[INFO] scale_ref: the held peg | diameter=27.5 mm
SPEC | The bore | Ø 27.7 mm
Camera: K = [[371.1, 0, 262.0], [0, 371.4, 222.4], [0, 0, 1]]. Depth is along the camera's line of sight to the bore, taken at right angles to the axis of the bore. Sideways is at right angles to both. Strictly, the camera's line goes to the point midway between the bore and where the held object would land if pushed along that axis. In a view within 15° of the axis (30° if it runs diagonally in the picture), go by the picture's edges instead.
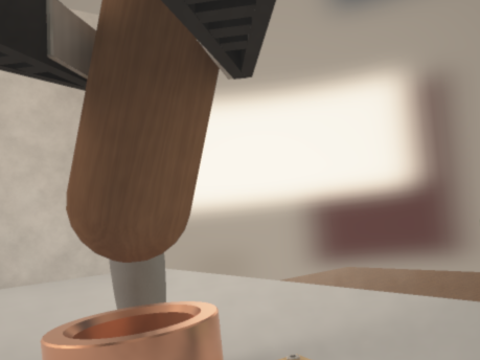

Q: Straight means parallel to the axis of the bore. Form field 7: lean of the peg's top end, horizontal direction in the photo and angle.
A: Right, 15°

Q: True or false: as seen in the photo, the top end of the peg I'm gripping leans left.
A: False

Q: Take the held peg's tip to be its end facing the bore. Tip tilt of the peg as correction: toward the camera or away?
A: As correction, the tip should be tilted 10° toward the camera.

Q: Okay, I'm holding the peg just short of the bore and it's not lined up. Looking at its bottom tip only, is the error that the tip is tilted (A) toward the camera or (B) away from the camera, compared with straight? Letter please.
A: B
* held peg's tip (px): [120, 259]
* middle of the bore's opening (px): [135, 319]
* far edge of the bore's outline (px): [134, 309]
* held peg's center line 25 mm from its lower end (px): [141, 155]
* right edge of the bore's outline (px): [193, 309]
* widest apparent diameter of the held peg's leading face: 24 px
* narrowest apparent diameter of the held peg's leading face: 5 px
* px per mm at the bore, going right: 4.5
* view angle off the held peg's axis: 78°
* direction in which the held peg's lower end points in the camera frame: [-0.20, 0.98, 0.04]
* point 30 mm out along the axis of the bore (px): [123, 194]
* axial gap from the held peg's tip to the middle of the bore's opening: 15 mm
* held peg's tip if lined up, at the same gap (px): [129, 258]
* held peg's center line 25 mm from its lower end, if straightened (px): [110, 155]
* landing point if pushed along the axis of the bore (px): [126, 321]
